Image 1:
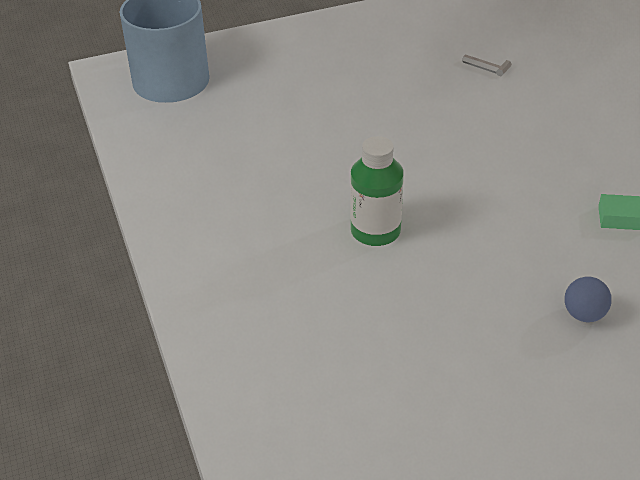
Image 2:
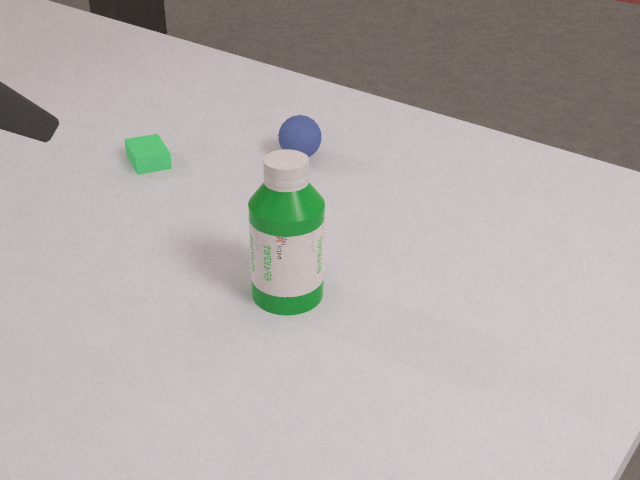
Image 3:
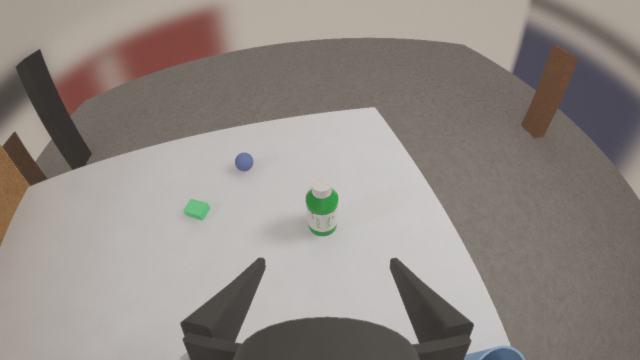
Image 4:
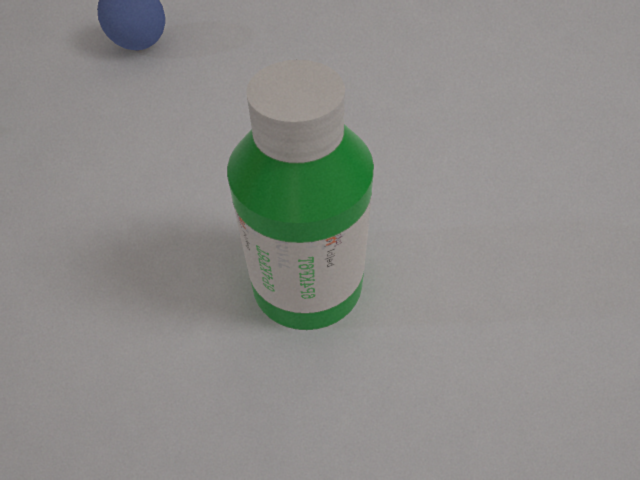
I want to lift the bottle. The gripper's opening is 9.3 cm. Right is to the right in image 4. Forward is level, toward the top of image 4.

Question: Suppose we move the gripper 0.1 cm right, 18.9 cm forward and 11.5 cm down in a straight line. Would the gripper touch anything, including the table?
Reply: Yes
